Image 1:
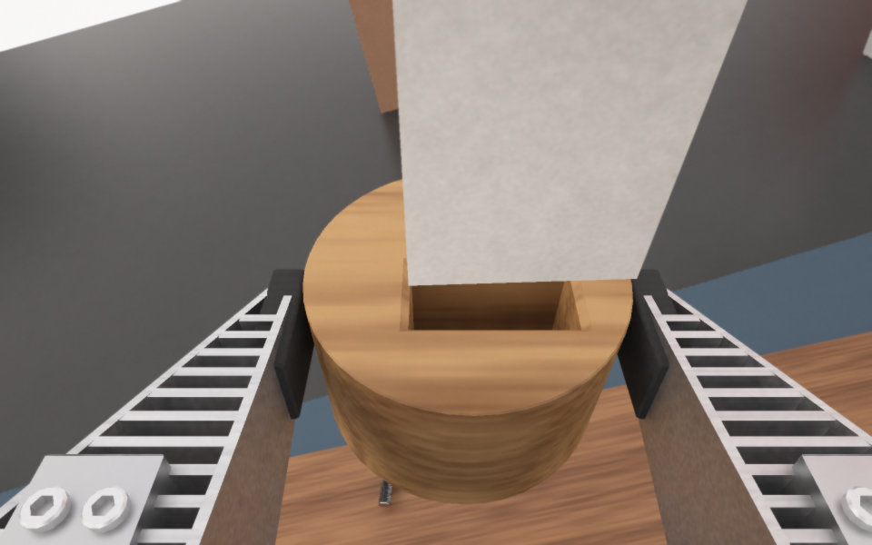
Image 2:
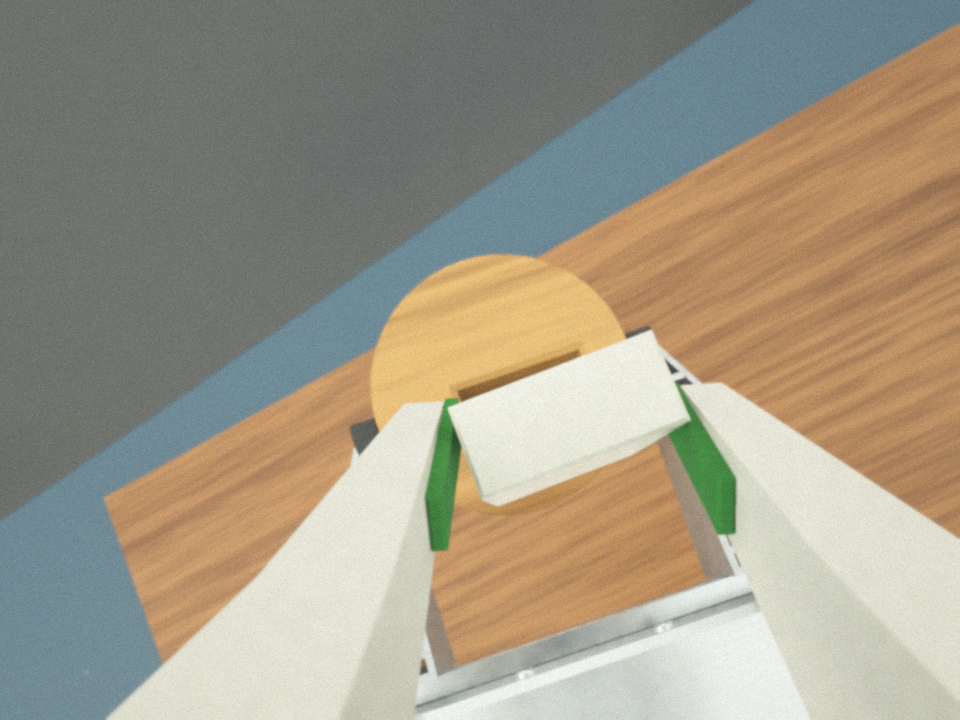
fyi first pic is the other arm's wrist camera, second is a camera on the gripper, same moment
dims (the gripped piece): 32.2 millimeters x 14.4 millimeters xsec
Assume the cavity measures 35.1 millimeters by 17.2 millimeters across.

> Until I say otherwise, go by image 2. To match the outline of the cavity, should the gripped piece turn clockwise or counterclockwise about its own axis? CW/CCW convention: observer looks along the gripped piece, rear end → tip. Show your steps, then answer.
Across its tip, its midline runs from (489, 475) to (616, 426)
Matched to the cavity, that would run from (488, 472) to (617, 429)
So it's rolled about 2° counterclockwise
Answer: Clockwise
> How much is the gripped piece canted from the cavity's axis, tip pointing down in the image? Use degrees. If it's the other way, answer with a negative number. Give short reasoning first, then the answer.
Tip at (553, 450)
50 mm back along its center line: (562, 427)
If it were straight, that would be at (562, 425)
The difference has a component of 1.5 px down in the image
At about 5.97 px/mm, that's 1.5 / 5.97 = 0.3 mm
Its rear end leans asin(0.3 / 50) = 0° that way
Answer: 0
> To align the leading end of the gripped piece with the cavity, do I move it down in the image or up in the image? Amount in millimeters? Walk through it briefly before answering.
Tip at (553, 450), cavity at (528, 398)
Gap along the axis ≈ 30.0 mm
Pushed straight in, it lands at (549, 460)
Its miss has a component of 61.9 px down in the image
Scale that way ≈ 3.76 px/mm
Offset = 61.9 / 3.76 = 16.5 mm
Answer: 16.5 mm up
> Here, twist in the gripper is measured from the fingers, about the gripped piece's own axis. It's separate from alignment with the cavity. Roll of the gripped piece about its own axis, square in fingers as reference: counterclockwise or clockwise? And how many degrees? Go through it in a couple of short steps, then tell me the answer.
Across its tip, its midline runs from (489, 475) to (616, 426)
Square in the fingers, that would run from (485, 455) to (621, 446)
So it's rolled about 17° counterclockwise
Answer: 17° counterclockwise
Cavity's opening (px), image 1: (492, 292)
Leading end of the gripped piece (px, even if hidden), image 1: (515, 249)
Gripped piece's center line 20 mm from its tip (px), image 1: (532, 134)
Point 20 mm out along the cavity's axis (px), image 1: (500, 221)
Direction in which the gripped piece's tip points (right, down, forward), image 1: [0.00, 0.68, 0.74]
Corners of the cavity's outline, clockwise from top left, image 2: (456, 389), (579, 348), (601, 408), (476, 450)
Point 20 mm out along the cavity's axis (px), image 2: (528, 386)
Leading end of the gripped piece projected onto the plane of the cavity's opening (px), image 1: (499, 361)
